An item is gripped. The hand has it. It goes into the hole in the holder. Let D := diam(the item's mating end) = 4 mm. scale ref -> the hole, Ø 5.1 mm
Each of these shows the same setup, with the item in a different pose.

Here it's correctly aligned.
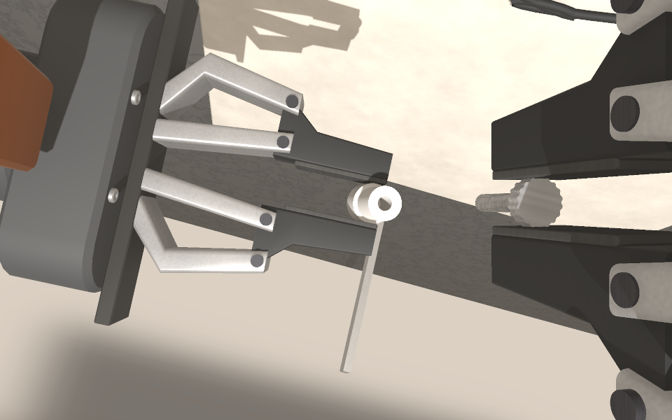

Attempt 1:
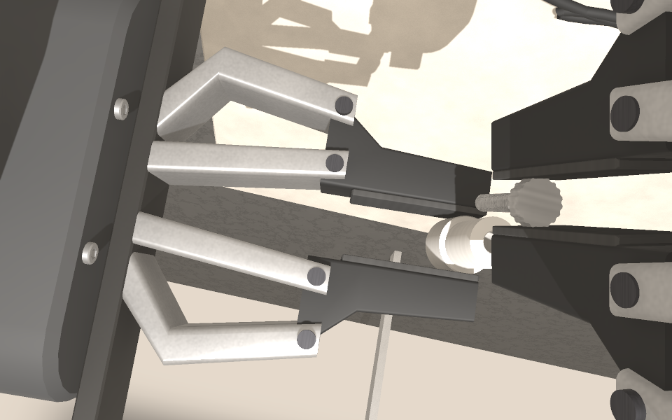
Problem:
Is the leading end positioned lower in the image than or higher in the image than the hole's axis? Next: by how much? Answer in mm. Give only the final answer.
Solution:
Higher, 9.3 mm
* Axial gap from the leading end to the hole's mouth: 3.9 mm

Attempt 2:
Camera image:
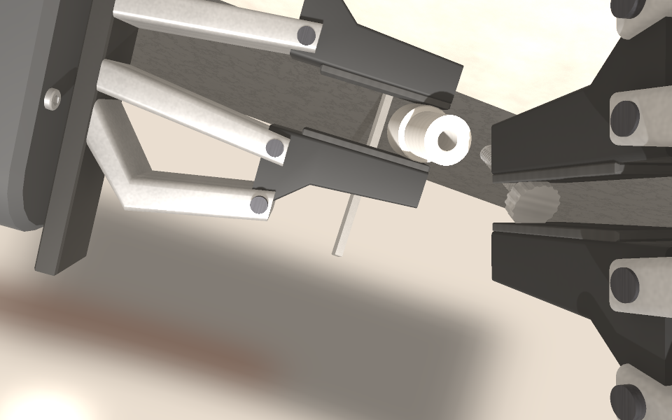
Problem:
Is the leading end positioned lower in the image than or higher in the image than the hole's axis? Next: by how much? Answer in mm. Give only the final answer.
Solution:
Lower, 0.2 mm
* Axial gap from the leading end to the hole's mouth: 12.4 mm

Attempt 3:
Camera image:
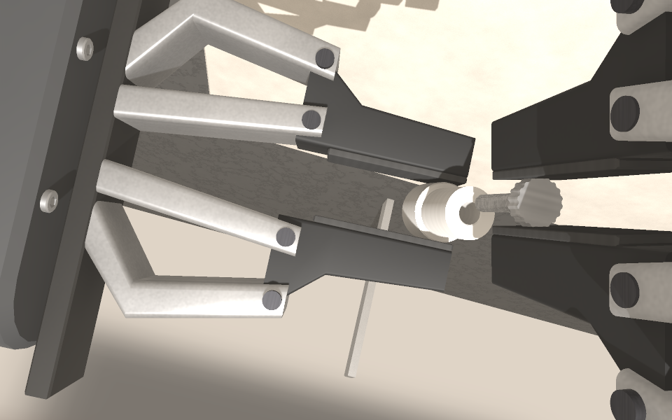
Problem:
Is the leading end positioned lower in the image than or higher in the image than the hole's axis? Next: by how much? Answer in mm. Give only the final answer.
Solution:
Higher, 2.3 mm
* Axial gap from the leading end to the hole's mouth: 0.2 mm

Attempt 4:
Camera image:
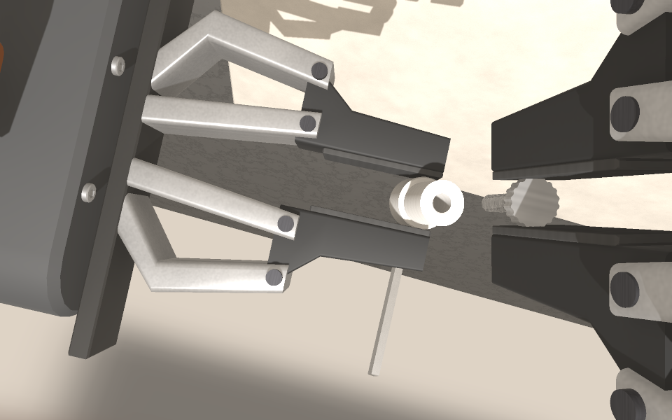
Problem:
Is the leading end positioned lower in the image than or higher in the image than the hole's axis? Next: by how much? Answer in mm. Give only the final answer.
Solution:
Lower, 0.1 mm
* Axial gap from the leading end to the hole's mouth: 20.6 mm

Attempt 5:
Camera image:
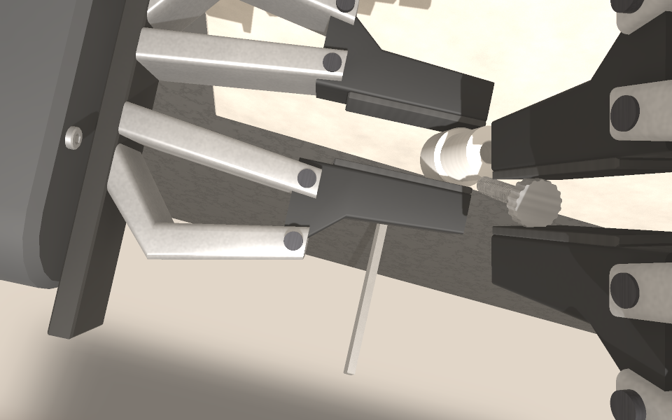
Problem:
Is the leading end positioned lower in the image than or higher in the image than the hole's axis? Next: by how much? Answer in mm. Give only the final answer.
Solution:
Lower, 7.1 mm
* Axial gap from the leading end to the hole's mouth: 0.5 mm

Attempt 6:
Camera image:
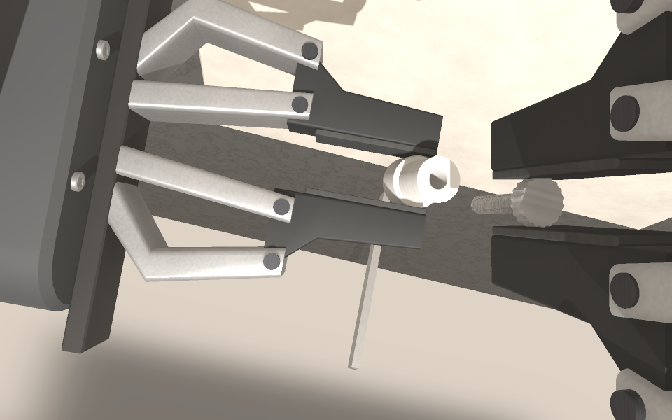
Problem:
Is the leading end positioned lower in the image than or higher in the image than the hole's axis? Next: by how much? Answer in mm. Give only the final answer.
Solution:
Lower, 6.6 mm
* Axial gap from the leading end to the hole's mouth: 21.3 mm
